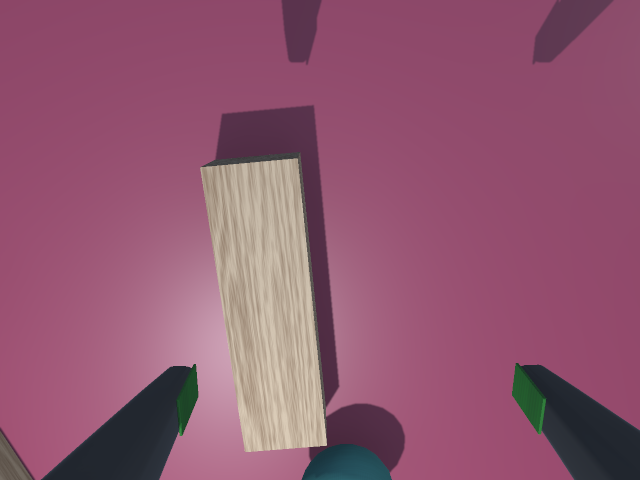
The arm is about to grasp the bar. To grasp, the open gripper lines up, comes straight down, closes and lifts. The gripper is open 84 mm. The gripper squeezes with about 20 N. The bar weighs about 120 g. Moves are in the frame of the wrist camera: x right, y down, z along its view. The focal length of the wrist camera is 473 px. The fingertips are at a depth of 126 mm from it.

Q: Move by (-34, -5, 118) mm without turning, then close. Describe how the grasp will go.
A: It's held firmly, and lifts cleanly.
